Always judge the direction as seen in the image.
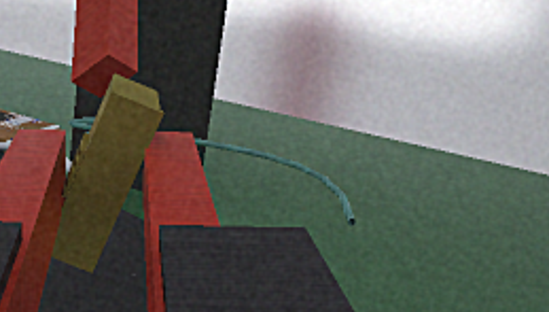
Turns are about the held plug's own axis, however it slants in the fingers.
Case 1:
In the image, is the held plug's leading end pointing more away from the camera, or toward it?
Away
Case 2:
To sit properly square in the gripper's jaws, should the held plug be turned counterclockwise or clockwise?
Counterclockwise
